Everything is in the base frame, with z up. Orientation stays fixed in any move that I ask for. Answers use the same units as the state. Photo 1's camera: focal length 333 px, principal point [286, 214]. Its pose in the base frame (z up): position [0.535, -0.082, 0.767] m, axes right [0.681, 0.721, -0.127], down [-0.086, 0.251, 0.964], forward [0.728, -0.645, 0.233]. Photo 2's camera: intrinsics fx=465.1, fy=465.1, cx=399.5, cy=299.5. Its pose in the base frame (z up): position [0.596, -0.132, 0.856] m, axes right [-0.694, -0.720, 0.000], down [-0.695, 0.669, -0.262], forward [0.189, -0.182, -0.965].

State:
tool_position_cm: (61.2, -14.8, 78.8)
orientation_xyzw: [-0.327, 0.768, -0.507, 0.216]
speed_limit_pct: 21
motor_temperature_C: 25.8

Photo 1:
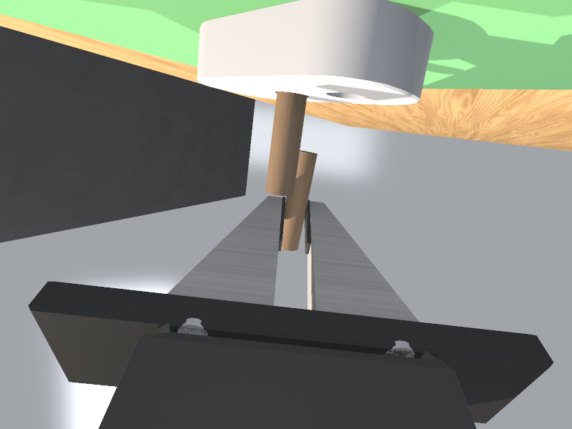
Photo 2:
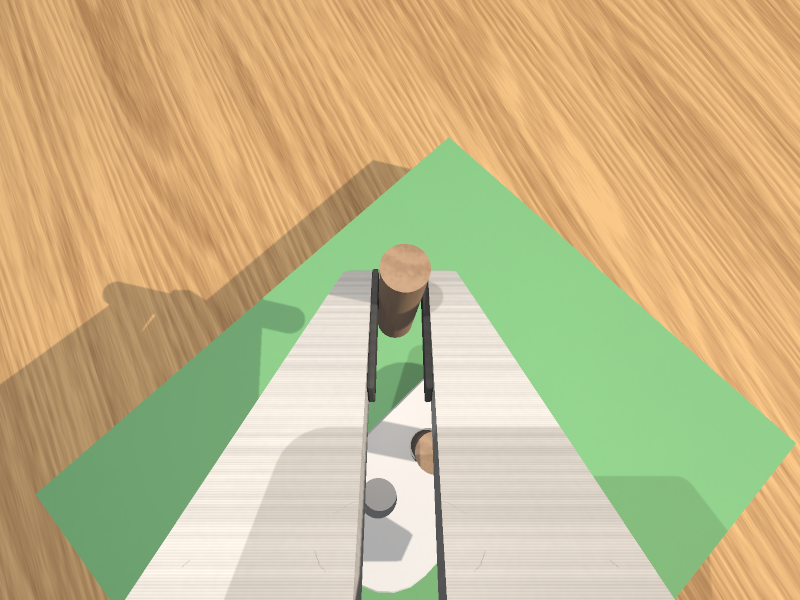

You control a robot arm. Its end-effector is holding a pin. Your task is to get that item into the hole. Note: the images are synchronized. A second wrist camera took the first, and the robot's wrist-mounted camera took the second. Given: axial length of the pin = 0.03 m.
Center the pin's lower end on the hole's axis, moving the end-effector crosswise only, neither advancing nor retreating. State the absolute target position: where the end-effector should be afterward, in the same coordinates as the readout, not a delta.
(59.1, -12.3, 78.8)

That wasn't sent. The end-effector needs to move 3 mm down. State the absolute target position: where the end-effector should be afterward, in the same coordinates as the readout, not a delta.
(61.2, -14.8, 78.5)
